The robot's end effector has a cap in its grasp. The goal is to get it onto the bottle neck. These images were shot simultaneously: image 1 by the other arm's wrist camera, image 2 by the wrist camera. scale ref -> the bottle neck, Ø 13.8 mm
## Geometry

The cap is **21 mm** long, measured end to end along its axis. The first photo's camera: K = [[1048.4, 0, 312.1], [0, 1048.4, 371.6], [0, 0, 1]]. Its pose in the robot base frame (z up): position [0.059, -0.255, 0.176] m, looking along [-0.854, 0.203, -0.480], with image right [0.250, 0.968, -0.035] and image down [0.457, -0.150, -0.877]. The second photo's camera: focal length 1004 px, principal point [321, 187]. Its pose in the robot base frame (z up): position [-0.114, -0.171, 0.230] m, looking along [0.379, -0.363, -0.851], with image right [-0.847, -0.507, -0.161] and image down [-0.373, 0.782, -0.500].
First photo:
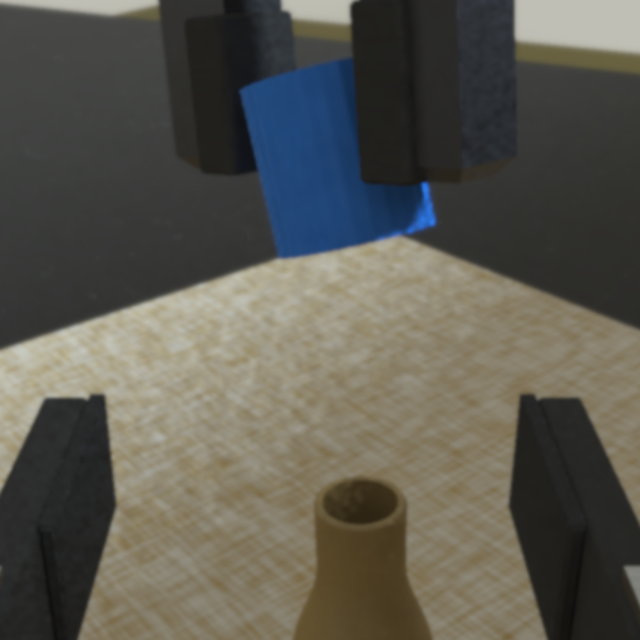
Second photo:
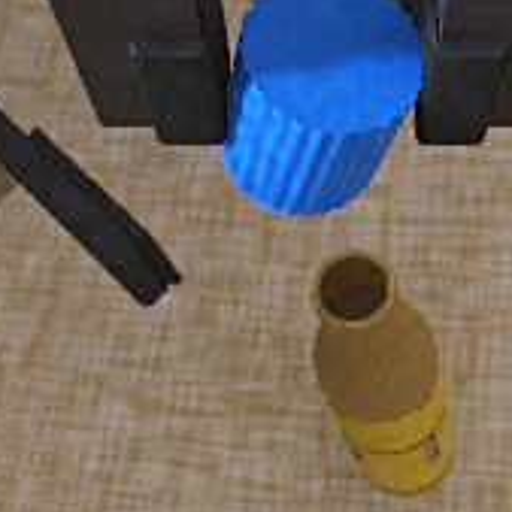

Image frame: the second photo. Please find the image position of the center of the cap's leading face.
[299, 142]

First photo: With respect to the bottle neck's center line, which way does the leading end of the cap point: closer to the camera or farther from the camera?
Closer

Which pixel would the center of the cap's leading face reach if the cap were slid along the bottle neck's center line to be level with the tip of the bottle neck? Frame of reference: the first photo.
[361, 507]

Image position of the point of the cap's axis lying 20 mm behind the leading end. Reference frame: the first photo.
[322, 82]

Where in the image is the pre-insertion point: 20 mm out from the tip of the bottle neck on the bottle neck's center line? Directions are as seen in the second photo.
[334, 229]

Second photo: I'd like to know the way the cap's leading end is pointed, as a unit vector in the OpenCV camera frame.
[-0.19, 0.42, 0.89]

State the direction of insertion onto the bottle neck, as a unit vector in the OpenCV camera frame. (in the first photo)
[0.04, 0.88, 0.48]

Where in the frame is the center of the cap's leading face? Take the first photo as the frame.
[356, 240]

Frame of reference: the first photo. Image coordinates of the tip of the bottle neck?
[360, 501]

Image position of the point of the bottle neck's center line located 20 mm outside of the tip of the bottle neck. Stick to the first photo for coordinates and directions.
[358, 383]

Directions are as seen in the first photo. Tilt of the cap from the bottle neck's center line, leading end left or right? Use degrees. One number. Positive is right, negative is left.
11.5

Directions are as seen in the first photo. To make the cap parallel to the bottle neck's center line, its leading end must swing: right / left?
Left

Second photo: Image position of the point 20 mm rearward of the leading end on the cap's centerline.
[332, 55]

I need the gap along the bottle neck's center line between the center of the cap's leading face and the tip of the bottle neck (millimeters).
41.8 mm

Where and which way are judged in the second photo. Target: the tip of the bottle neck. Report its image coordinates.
[353, 288]

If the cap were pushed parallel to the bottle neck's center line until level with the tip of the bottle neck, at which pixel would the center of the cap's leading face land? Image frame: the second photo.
[346, 282]

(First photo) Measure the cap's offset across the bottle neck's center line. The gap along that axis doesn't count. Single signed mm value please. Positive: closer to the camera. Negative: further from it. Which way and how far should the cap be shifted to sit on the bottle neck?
-1.6

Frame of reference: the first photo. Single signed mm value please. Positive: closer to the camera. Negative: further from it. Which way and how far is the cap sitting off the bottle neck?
1.6
